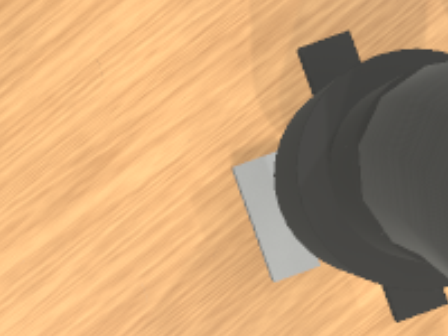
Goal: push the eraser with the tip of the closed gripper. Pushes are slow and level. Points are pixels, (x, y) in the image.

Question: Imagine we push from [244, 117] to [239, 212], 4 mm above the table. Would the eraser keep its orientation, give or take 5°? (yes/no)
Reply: no
